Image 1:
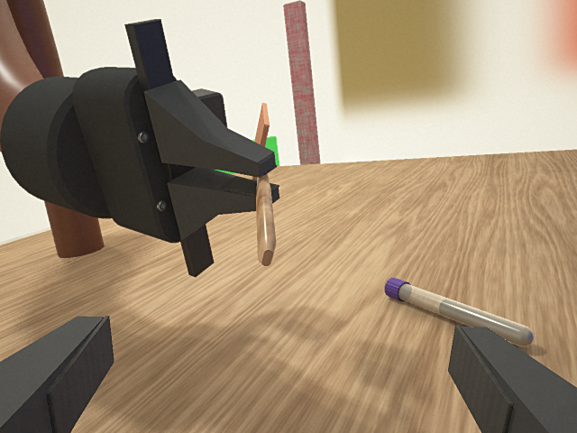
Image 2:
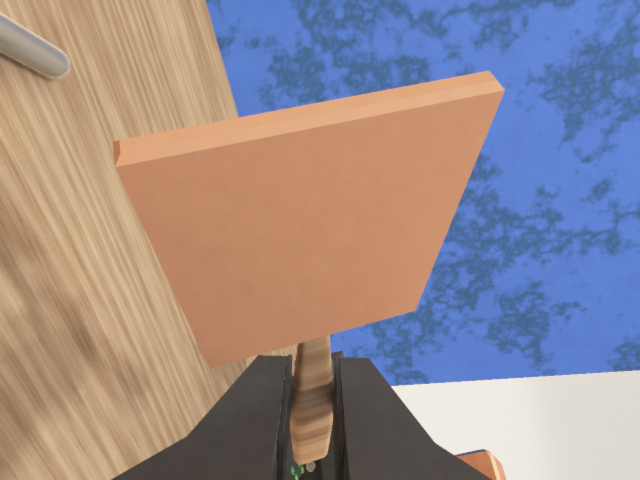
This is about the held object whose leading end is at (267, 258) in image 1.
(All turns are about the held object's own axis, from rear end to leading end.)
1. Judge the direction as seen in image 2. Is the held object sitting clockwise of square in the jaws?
No

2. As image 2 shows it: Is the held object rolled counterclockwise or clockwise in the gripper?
Counterclockwise

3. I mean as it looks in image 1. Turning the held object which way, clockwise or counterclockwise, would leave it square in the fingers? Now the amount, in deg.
Counterclockwise, 18.4 deg
